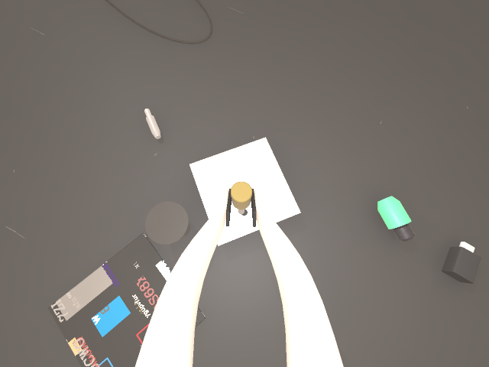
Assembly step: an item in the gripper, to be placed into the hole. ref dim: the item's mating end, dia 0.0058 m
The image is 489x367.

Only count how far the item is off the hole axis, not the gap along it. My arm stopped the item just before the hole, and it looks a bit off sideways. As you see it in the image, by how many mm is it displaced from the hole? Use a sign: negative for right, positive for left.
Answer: +2.6 mm
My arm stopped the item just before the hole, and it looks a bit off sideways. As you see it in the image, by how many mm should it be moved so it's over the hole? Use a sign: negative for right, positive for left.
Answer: -2.6 mm
